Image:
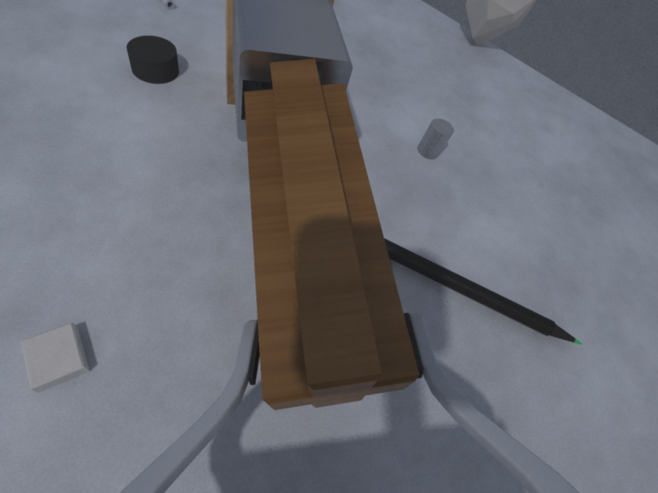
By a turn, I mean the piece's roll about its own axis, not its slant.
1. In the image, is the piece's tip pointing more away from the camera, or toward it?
Away
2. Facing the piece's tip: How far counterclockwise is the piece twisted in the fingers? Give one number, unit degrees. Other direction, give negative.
+2
